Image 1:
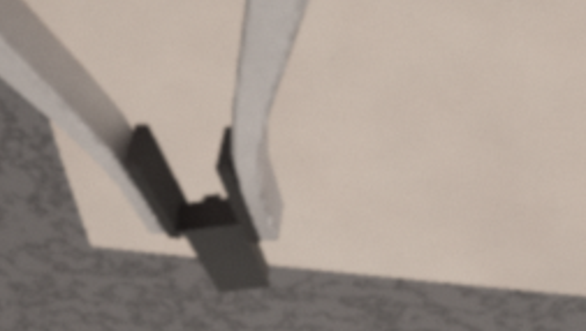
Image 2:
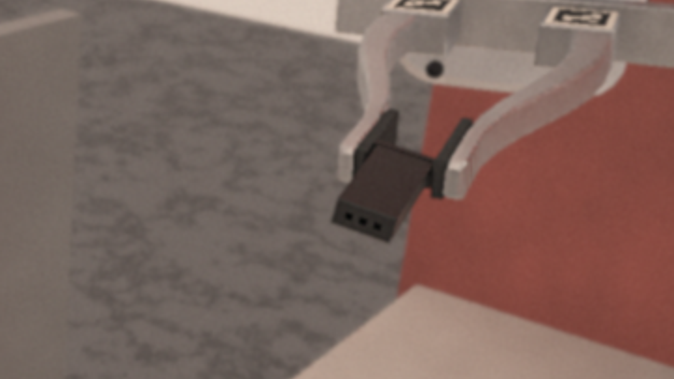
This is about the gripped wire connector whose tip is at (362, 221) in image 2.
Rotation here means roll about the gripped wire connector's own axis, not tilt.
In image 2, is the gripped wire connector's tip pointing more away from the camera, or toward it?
Toward
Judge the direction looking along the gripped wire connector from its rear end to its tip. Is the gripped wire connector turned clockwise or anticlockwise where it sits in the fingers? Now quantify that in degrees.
Anticlockwise, 11°
